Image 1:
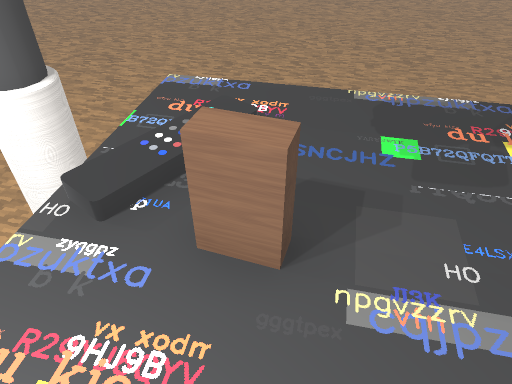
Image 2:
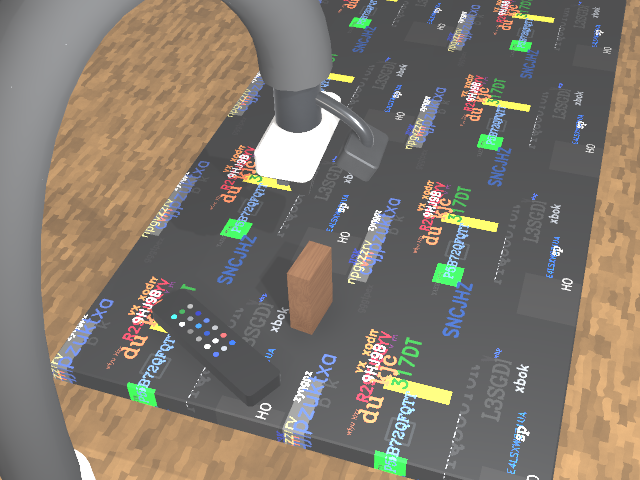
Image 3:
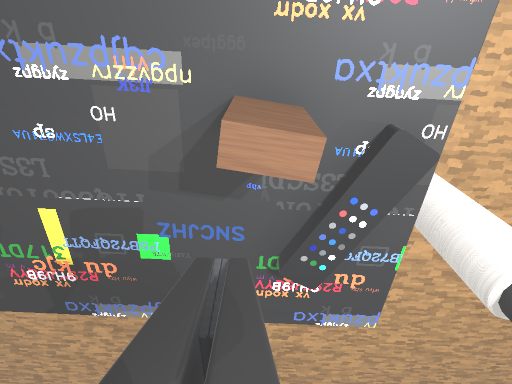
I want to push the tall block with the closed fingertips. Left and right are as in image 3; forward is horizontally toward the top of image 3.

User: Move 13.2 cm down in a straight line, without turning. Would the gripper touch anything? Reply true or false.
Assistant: true
